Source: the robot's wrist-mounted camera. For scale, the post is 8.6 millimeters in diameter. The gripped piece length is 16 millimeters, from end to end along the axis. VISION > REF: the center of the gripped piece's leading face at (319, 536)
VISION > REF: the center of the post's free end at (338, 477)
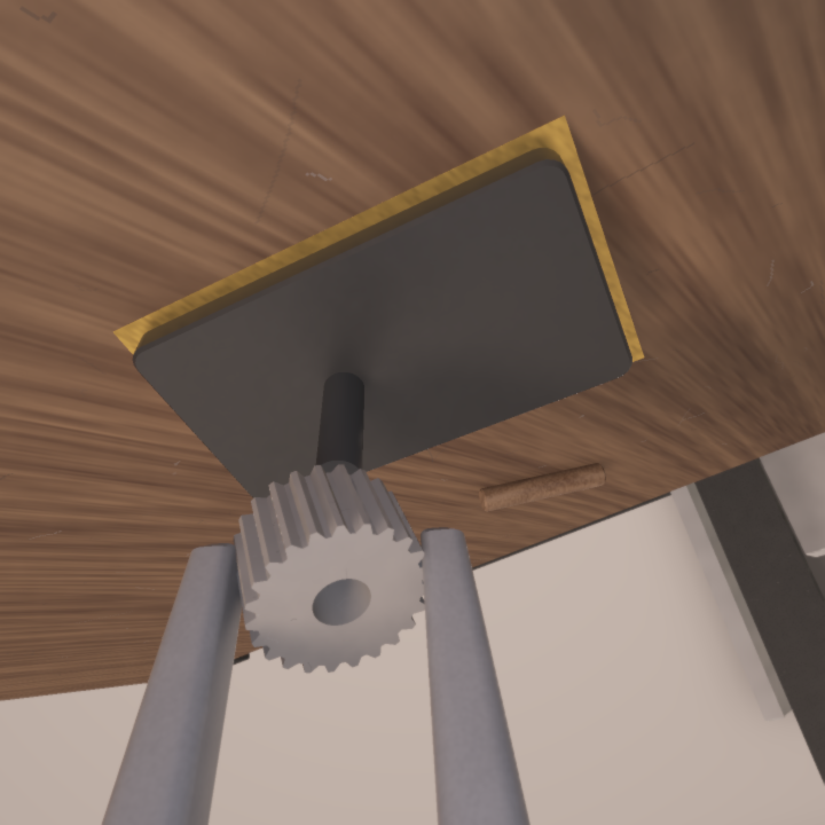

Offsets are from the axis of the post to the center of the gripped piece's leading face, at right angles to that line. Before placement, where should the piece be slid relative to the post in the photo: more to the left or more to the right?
It should be slid more to the right.
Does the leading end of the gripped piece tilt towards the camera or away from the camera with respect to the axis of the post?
Away
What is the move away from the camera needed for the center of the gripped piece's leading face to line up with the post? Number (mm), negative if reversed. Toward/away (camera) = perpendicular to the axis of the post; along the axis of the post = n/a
1
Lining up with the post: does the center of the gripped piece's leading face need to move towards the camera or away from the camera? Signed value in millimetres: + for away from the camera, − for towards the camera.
1
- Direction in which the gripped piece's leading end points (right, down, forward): [-0.31, -0.46, 0.83]
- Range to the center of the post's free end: 12.9 cm
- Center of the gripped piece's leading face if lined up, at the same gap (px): (334, 540)
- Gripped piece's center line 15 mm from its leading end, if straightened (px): (313, 615)
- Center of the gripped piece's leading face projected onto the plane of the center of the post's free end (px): (325, 473)
